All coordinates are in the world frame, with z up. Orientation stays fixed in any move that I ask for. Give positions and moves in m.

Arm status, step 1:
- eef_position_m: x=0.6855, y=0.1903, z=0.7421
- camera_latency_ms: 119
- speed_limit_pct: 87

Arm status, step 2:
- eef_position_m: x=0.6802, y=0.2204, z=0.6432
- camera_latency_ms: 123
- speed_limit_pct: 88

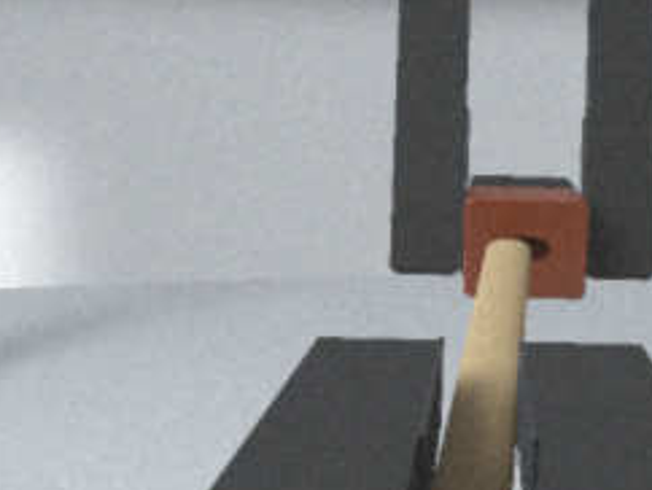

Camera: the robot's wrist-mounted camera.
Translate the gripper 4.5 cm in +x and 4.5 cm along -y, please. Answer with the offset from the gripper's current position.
x=0.0450, y=-0.0450, z=0.0000

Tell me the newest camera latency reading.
123 ms
